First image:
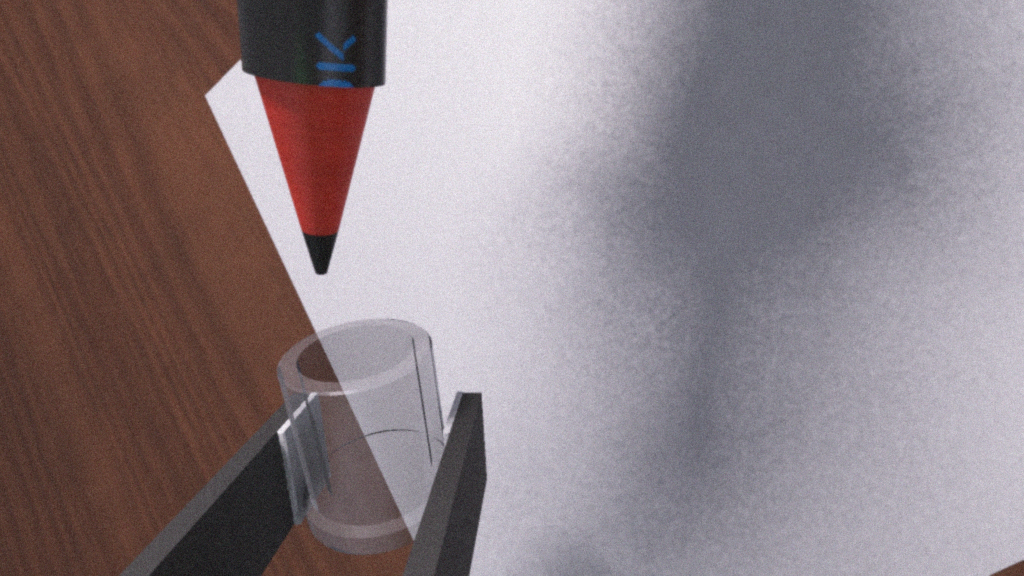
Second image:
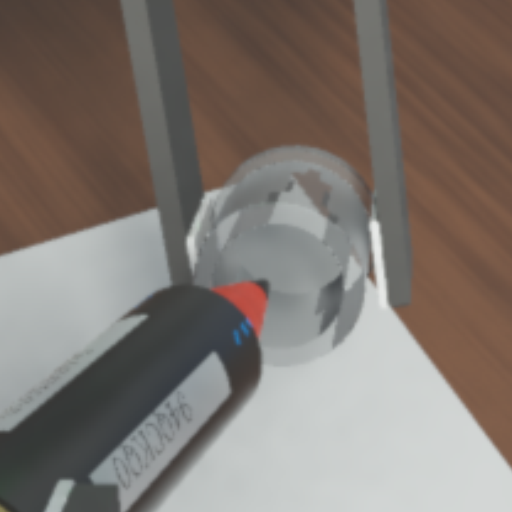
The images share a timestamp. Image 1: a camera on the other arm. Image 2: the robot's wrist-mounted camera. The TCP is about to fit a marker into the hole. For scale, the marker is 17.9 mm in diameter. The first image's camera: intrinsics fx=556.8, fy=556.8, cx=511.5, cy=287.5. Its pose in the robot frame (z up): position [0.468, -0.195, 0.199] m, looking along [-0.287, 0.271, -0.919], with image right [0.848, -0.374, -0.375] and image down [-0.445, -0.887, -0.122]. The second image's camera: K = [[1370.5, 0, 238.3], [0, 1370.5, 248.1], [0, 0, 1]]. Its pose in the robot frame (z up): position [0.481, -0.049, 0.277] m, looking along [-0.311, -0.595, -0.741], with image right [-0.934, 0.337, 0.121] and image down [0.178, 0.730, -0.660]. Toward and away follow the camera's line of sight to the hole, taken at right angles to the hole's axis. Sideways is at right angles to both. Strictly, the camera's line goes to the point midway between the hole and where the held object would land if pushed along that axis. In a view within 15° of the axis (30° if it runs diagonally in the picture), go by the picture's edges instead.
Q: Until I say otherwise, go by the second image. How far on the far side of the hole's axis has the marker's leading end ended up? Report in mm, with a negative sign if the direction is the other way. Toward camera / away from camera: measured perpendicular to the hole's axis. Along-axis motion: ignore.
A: -5.8
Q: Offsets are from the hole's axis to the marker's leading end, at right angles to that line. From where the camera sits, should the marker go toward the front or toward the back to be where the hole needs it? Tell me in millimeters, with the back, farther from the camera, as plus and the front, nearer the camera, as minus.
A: +5.8 mm
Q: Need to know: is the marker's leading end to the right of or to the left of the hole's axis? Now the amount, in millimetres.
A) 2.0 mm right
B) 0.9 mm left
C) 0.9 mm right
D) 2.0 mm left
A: D
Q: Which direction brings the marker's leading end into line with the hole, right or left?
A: right
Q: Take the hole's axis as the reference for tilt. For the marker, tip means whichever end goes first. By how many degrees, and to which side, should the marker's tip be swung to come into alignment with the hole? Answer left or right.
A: 11 degrees, left
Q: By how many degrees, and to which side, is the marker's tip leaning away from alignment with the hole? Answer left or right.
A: 11 degrees, right
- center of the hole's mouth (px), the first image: [356, 350]
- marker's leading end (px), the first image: [321, 272]
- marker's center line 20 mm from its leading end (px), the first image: [318, 142]
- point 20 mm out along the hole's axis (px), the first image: [335, 243]
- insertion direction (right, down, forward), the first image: [0.07, 0.92, 0.39]
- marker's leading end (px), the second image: [264, 285]
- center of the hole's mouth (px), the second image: [277, 286]
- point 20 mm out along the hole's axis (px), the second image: [263, 332]
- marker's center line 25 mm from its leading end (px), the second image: [203, 344]
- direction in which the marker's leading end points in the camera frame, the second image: [0.32, -0.27, 0.91]
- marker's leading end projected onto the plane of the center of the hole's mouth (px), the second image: [276, 248]
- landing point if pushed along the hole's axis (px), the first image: [341, 369]
